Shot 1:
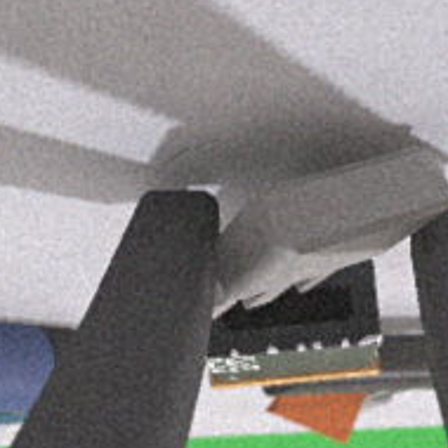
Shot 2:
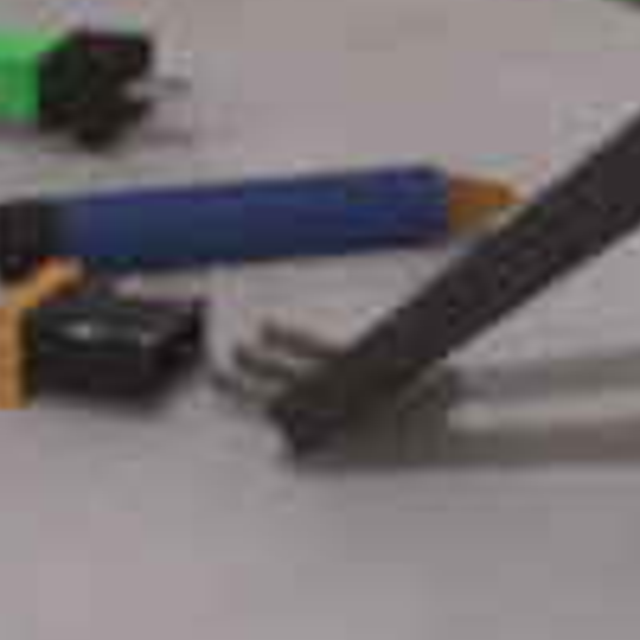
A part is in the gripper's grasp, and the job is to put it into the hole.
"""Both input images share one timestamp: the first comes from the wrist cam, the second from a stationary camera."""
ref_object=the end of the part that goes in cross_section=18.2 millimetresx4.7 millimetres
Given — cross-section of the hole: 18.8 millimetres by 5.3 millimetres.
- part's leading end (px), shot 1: [250, 289]
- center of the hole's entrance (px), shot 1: [287, 307]
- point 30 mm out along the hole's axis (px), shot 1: [280, 260]
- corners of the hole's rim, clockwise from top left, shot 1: [220, 295], [350, 283], [354, 319], [223, 332]
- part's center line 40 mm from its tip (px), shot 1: [356, 200]
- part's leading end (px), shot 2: [237, 353]
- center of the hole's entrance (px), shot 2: [180, 348]
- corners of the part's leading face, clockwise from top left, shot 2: [204, 366], [265, 317], [269, 340], [208, 389]
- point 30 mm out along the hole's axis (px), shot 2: [344, 373]
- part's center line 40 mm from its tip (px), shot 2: [419, 415]
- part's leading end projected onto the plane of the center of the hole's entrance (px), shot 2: [190, 346]
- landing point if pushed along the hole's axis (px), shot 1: [254, 302]
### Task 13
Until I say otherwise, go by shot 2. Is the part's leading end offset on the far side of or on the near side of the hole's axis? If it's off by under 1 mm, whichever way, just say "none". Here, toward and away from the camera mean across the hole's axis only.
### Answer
far side
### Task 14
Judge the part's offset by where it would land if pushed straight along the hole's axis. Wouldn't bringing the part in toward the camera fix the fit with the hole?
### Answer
Yes
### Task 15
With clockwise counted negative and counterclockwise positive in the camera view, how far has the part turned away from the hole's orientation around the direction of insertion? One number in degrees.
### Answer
+16°
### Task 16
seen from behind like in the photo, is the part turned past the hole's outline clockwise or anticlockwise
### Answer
anticlockwise
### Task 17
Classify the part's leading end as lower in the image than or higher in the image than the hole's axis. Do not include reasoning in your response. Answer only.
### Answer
higher
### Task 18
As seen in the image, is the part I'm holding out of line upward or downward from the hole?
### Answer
upward
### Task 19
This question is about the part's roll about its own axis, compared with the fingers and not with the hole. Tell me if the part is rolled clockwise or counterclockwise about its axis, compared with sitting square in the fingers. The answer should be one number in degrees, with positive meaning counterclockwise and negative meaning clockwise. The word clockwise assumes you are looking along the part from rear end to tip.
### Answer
21
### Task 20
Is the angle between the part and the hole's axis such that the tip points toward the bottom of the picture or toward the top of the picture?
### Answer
up
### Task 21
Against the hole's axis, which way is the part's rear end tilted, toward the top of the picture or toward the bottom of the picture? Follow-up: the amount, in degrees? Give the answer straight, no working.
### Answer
down, 8°
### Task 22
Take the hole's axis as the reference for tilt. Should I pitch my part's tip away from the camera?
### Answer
No.
